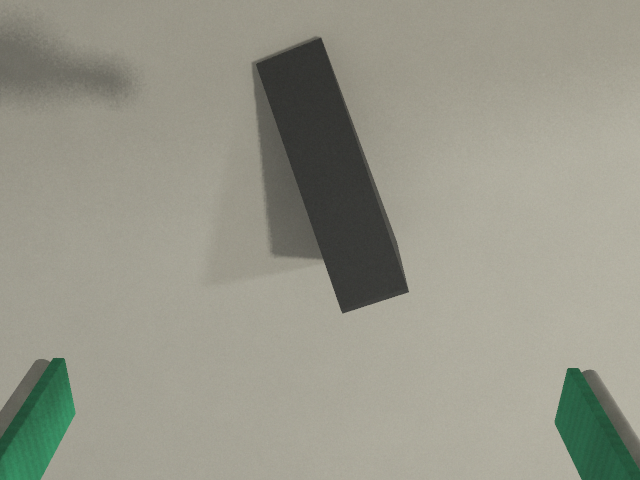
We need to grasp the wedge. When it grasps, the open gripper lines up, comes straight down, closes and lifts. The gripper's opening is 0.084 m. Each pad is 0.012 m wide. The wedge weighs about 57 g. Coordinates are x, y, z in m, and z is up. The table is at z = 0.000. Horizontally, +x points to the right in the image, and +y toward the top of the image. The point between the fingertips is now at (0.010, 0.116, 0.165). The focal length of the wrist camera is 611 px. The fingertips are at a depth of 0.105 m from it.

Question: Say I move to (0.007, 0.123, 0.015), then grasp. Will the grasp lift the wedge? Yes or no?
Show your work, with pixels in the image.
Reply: Open fingertips: (205, 119) and (421, 123)
Their height above the table: 0.015 m
Way in: clear.
The fingers overlap it by 0.005 m from their tips.
They meet a corner or a slope.
That's too steep for friction to hold.
Answer: No
